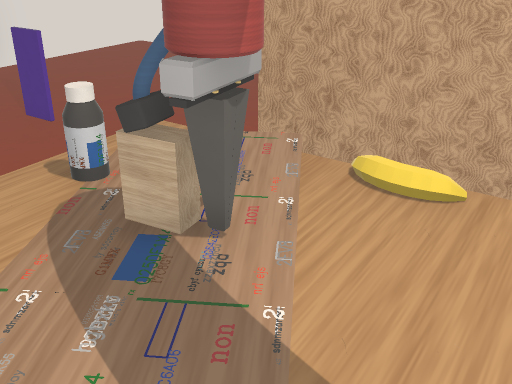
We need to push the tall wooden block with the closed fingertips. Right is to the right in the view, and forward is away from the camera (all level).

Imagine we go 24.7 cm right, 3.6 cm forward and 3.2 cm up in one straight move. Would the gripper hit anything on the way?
No
